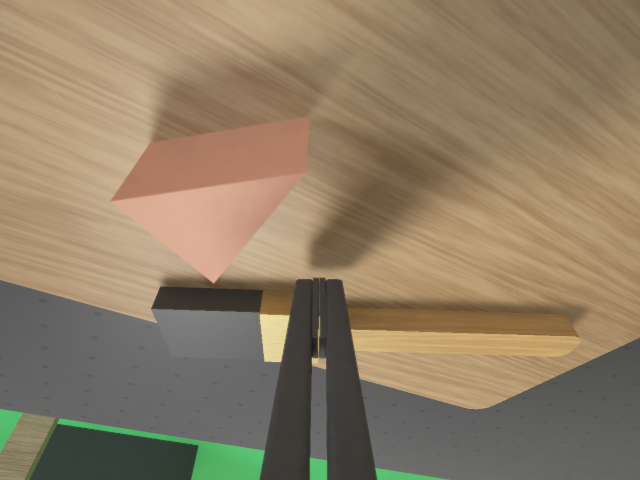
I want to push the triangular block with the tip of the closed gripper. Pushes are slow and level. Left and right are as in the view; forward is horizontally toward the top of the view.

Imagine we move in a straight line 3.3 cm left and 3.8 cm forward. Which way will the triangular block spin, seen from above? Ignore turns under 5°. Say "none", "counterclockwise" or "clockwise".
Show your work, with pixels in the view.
The push goes from [319, 288] to [218, 215].
In the view, it goes mostly left.
The center of mass is at [219, 191]. Projected to the push's height, it's at [222, 182].
The push's line passes below the center of mass.
Pushing left, below the center of mass, turns it clockwise.
Answer: clockwise

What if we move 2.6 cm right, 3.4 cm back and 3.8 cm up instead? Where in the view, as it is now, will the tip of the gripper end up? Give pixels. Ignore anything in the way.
[386, 421]
